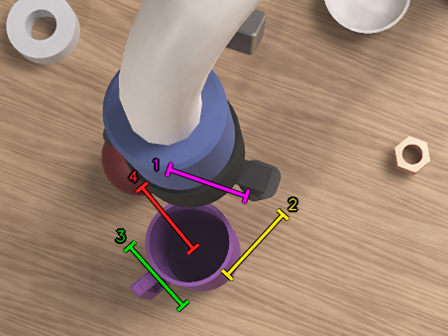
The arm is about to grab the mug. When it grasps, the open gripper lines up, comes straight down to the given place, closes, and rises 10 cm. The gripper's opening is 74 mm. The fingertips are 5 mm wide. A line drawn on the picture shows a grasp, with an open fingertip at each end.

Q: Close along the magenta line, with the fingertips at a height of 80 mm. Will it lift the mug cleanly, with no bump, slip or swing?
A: No
